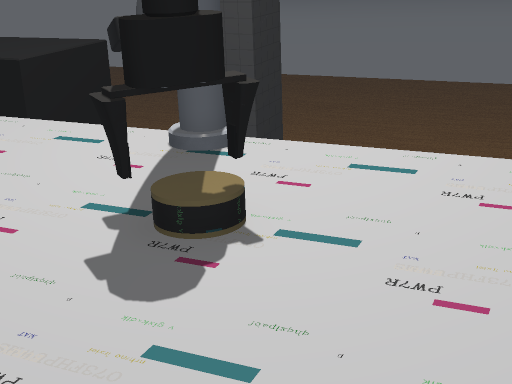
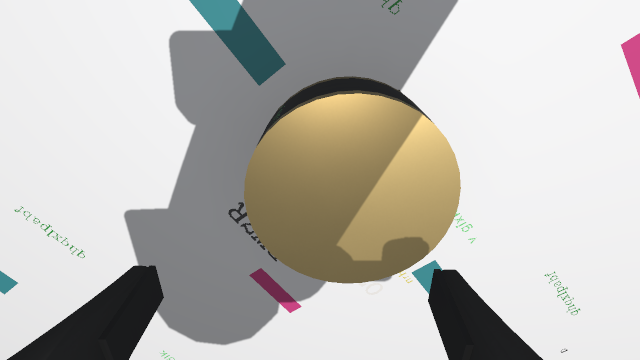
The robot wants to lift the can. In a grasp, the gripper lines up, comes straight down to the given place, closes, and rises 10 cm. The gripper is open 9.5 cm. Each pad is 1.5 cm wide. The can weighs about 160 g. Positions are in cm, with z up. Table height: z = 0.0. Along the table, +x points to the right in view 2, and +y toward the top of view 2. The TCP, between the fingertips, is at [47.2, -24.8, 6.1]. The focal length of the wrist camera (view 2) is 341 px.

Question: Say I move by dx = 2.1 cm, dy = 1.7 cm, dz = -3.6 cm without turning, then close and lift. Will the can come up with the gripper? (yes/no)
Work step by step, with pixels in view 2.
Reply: Open fingertips: [237, 191] and [462, 194]
Their height above the table: 2.5 cm
Way in: clear.
The fingers overlap it by 1.0 cm from their tips.
Width at the pads: 8.4 cm
Once gripped, the pads press on it head-on.
Weight: about 160 g
Center of mass: [348, 181], 0.2 cm horizontally from the middle of where it's gripped
The pads can hold that.
Answer: yes
